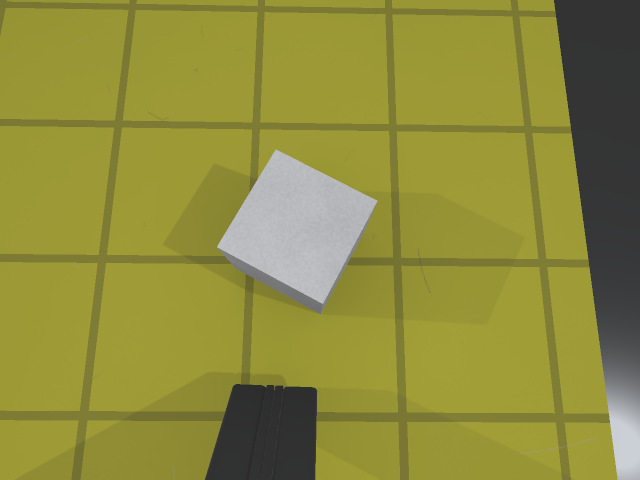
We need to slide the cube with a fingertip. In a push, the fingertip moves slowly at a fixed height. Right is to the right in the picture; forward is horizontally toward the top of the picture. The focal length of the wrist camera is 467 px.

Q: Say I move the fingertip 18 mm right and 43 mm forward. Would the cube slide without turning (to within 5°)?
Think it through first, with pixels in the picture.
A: The push goes from (274, 405) to (337, 257).
In the picture, it goes mostly up.
The center of mass is at (299, 237). Projected to the push's height, it's at (300, 242).
The push's line passes right of the center of mass.
Pushing up, right of the center of mass, turns it counterclockwise.
Answer: No

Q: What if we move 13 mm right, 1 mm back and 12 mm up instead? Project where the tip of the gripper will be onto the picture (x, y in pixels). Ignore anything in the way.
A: (322, 413)

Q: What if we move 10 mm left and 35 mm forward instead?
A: (245, 283)
